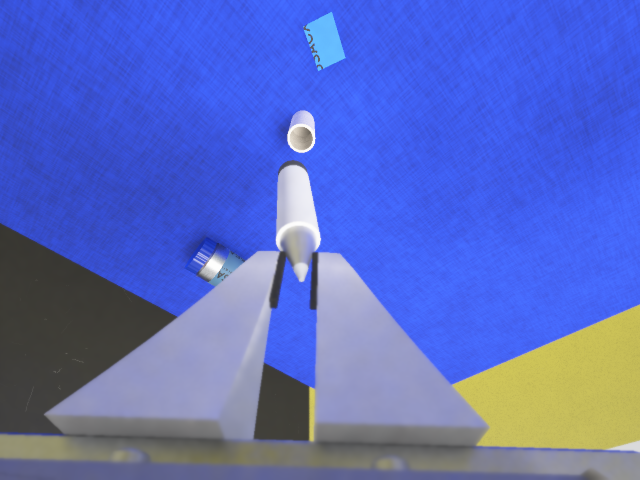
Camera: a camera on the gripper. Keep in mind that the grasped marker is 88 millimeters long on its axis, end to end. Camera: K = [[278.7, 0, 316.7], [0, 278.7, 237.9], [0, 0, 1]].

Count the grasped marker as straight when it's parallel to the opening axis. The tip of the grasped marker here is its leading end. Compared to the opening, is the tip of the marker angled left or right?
Left.

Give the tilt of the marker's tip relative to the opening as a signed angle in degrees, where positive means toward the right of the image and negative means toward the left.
-4.7°

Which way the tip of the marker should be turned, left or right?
It should be turned to the right.

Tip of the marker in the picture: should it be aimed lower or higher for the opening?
lower

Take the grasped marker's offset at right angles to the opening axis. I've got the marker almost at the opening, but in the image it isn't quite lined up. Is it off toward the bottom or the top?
bottom

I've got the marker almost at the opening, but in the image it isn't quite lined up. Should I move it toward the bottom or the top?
top

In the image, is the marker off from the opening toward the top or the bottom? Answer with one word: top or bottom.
bottom

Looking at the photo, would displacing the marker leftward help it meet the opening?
No
